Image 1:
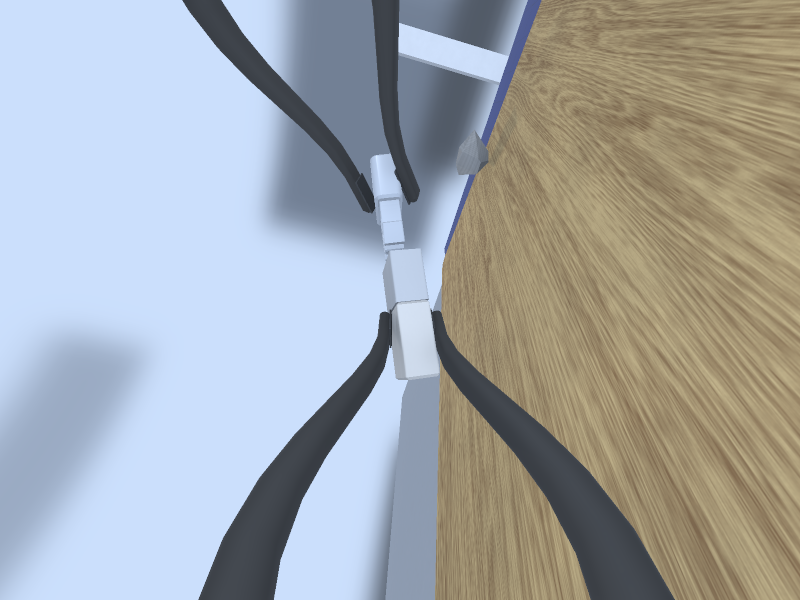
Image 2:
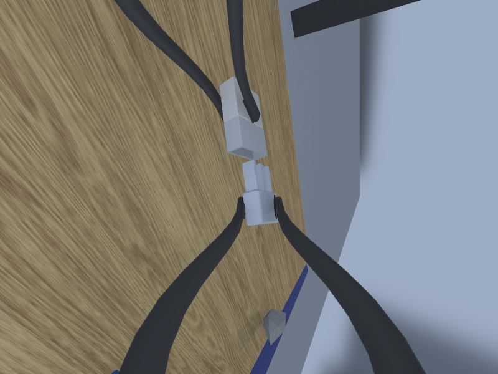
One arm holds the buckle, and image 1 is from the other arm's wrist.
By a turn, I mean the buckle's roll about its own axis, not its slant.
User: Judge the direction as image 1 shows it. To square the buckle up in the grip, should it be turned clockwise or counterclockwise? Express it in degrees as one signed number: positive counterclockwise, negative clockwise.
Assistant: 29
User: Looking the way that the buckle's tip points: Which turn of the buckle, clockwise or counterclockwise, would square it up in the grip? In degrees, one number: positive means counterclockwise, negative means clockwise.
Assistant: -29
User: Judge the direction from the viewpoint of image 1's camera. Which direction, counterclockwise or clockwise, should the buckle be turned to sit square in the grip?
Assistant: counterclockwise
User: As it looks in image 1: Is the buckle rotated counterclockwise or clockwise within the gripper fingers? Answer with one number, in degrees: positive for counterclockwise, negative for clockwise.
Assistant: -29
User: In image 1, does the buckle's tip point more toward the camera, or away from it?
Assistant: toward
